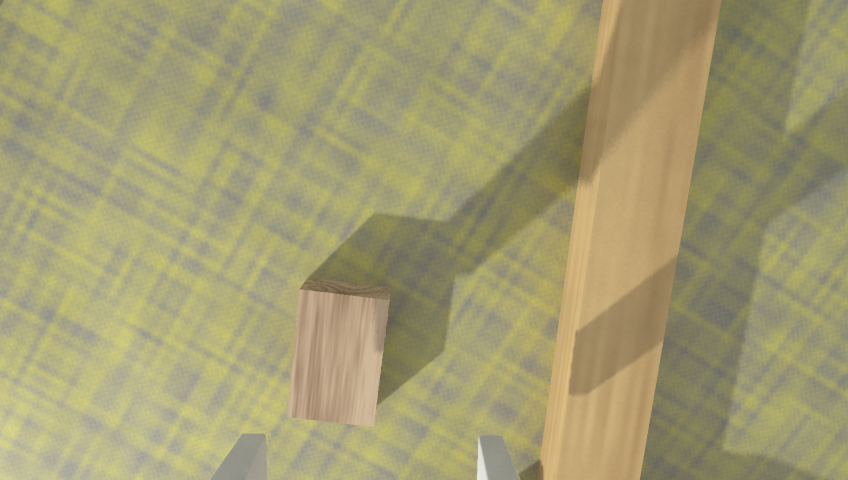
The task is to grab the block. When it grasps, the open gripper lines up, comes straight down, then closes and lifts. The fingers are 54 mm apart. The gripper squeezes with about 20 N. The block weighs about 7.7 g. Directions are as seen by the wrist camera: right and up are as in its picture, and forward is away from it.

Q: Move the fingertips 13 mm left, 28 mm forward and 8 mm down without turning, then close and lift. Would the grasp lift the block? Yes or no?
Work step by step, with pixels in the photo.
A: Open fingertips: (248, 454) and (428, 456)
Their height above the table: 8 mm
Way in: clear.
Between the pads: nothing. They close 4 mm to the side of it.
Answer: No
